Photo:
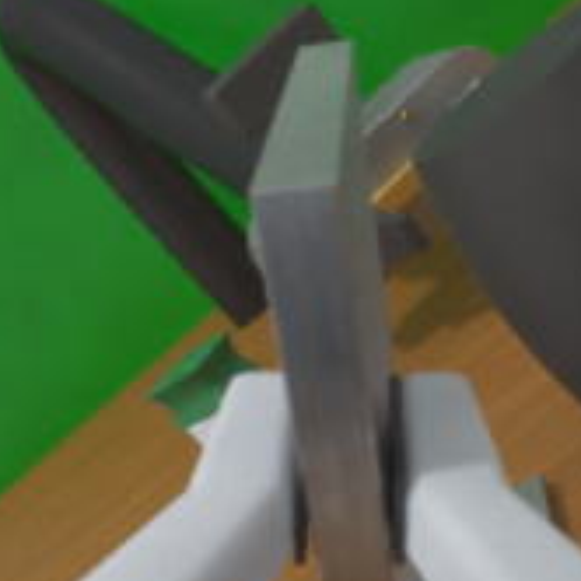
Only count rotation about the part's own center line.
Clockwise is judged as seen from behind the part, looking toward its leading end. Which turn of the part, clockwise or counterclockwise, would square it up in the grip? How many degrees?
8° clockwise
